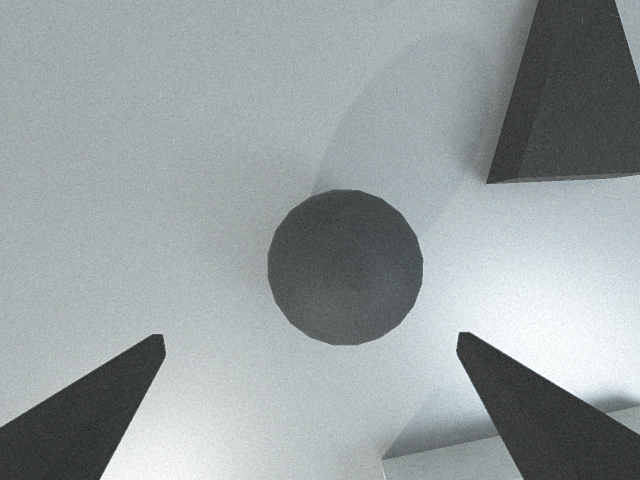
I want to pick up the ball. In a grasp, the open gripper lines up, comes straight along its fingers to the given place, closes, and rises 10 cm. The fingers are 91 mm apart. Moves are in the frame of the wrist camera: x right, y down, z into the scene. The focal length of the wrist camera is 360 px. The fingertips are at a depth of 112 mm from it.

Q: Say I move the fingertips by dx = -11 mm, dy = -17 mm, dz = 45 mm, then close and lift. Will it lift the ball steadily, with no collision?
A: No.
